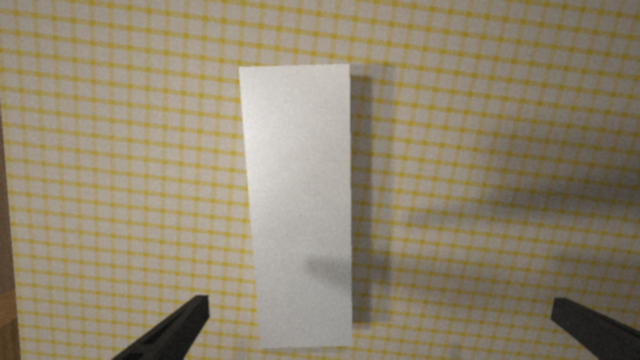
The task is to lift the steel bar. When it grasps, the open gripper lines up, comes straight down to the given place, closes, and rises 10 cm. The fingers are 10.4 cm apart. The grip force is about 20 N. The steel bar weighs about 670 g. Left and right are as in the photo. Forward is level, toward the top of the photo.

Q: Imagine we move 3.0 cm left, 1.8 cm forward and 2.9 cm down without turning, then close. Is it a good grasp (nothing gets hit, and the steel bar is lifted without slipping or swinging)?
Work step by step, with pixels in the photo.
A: Open fingertips: (166, 219) and (417, 221)
Their height above the table: 2.2 cm
Way in: clear.
Between the pads: nothing. They close 0.8 cm short of it.
Answer: No.
